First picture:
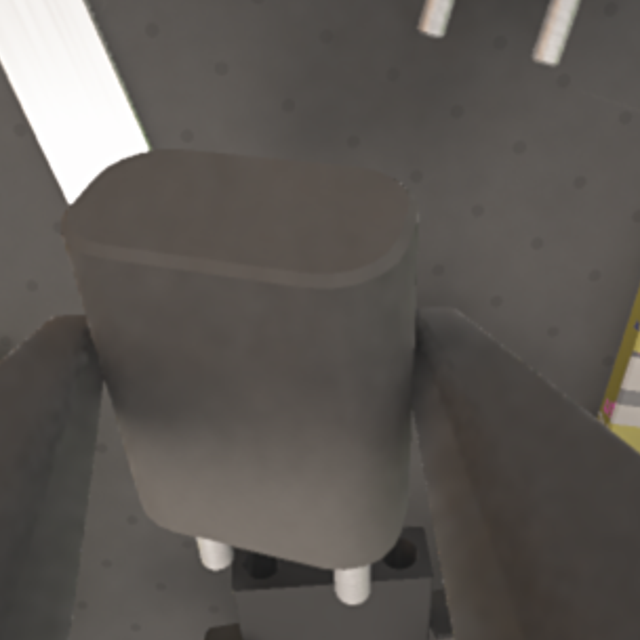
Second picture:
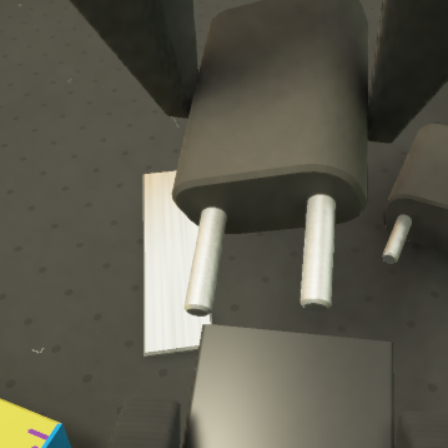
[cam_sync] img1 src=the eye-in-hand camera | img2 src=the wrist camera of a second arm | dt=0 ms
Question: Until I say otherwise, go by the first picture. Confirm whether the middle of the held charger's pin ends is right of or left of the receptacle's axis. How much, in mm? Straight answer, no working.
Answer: left, 6.5 mm

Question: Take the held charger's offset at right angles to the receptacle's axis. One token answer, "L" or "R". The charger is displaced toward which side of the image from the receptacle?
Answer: L

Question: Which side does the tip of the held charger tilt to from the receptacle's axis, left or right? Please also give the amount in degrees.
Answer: 0°

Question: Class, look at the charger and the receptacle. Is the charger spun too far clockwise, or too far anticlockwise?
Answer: clockwise

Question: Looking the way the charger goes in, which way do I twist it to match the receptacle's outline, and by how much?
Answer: Counterclockwise, 20°

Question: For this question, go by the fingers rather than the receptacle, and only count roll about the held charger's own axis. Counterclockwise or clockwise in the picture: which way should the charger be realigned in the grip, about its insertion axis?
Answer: counterclockwise

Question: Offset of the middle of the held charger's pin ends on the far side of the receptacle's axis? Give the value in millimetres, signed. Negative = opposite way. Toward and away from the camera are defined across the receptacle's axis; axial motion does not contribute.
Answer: -3.7

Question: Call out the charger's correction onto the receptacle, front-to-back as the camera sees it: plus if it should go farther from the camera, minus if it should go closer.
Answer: +3.7 mm

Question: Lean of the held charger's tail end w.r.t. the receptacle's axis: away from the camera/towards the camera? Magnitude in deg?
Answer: 0°
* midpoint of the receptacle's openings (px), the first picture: (330, 558)
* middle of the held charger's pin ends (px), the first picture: (283, 574)
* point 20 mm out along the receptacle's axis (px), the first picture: (323, 466)
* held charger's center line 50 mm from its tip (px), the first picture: (245, 284)
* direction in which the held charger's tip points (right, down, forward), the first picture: [0.09, 0.75, 0.66]
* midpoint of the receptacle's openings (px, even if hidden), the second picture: (295, 342)
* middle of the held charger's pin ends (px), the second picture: (253, 310)
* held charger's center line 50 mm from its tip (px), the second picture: (283, 61)
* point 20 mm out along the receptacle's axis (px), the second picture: (304, 223)
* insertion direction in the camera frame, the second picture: [-0.11, 0.82, -0.57]
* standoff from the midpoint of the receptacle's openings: 2.8 mm
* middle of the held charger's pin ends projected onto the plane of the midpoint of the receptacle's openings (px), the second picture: (251, 329)
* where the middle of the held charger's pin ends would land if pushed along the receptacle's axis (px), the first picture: (285, 585)
